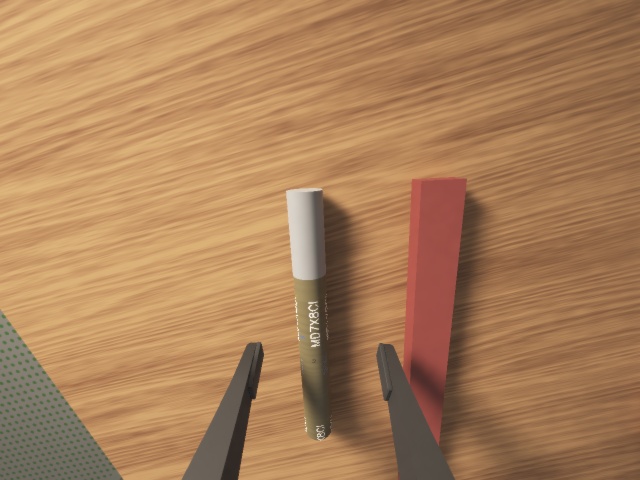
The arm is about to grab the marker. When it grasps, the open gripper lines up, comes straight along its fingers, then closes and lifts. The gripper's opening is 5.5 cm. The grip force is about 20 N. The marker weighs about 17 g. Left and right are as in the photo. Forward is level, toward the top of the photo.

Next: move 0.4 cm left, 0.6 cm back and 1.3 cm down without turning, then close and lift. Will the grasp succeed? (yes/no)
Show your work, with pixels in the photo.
Open fingertips: (262, 341) and (364, 342)
Their height above the table: 0.8 cm
Way in: clear.
The fingers overlap it by 1.1 cm from their tips.
Width at the pads: 1.5 cm
Once gripped, the pads press on it head-on.
Weight: about 17 g
Center of mass: (312, 325)
The pads can hold that.
Answer: yes

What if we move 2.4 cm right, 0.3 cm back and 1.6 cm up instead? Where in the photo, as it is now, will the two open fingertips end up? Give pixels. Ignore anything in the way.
(311, 378) and (440, 379)
